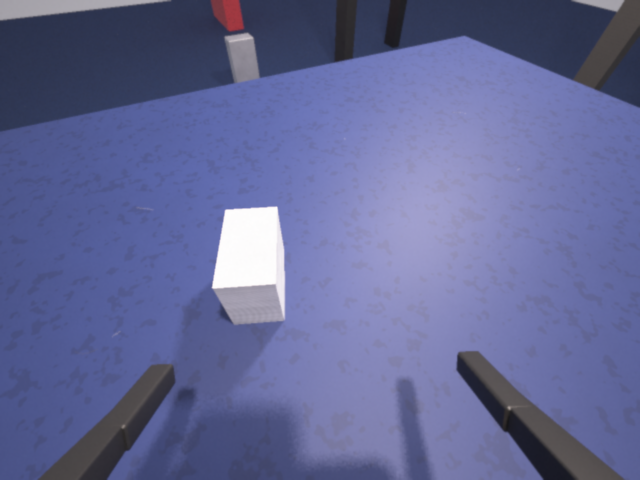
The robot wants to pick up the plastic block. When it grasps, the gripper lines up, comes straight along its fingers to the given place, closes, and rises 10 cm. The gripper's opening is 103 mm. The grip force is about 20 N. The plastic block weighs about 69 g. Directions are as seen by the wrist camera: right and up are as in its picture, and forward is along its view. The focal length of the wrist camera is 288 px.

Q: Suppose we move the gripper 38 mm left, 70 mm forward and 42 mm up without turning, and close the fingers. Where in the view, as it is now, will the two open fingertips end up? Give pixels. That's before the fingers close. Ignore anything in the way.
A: [170, 250] and [339, 244]

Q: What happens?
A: It's held firmly, and lifts cleanly.
